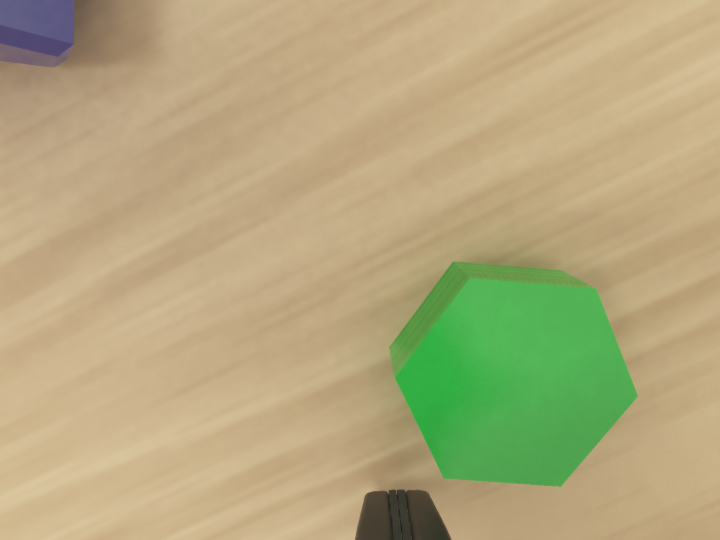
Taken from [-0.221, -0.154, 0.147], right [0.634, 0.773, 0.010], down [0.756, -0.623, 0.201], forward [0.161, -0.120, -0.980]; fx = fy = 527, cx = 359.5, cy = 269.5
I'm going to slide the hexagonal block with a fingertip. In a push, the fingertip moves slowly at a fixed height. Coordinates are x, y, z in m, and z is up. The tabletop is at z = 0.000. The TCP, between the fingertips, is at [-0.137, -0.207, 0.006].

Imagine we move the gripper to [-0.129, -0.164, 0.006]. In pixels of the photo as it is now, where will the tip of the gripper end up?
[527, 431]

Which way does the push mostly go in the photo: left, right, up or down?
right

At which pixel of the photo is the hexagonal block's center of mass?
[504, 370]

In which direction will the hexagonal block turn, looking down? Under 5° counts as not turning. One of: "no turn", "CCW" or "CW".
CCW
